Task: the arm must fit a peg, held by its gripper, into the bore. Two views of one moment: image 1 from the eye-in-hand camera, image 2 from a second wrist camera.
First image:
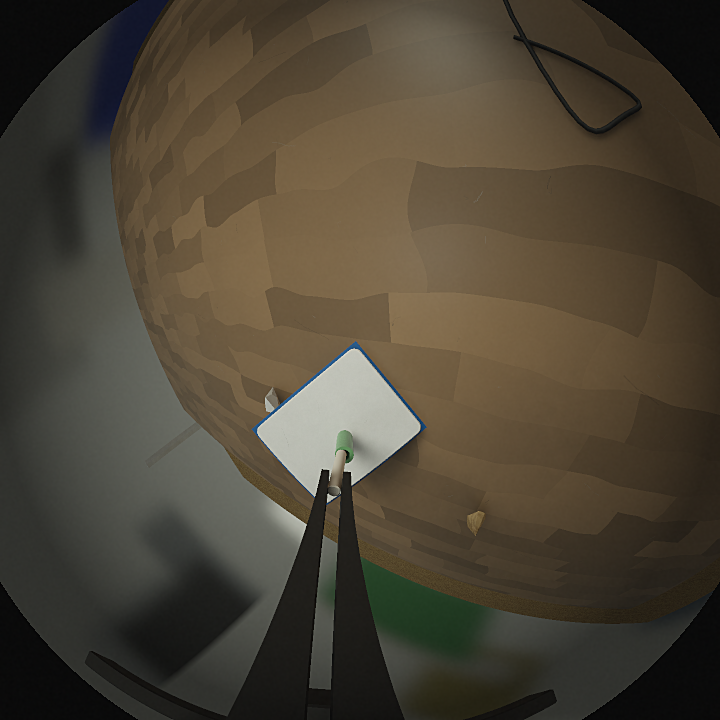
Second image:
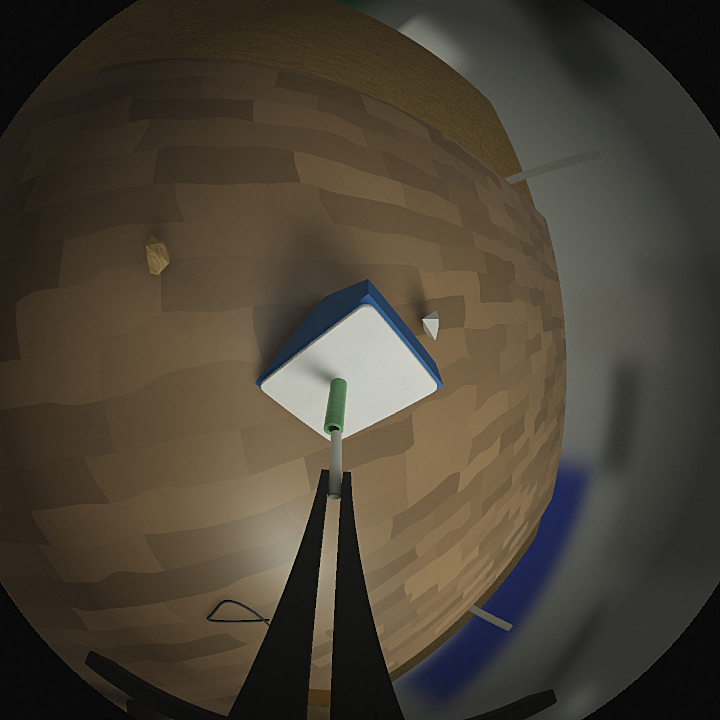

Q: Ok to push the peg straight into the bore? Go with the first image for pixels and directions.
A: Not yet. Swing the peg's rear end 3° right and 5° to the near side, pivoting on its tip. Move the peg 2 mm right and 1 mm to the far side. Then guide it straight in.
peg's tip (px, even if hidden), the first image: (341, 454)
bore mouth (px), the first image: (344, 455)
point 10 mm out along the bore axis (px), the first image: (344, 461)
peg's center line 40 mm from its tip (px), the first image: (334, 490)
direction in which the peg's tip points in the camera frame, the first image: [0.02, -0.07, 1.00]
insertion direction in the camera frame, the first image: [-0.05, 0.01, 1.00]
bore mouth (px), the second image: (333, 429)
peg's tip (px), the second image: (336, 433)
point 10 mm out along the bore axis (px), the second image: (331, 443)
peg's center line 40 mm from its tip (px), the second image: (334, 495)
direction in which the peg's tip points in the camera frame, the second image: [-0.04, -0.51, 0.86]
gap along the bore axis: 1 mm
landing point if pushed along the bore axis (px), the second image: (336, 431)
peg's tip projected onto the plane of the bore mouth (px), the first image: (341, 453)

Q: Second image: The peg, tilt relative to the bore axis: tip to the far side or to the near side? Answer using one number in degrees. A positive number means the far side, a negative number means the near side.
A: 6
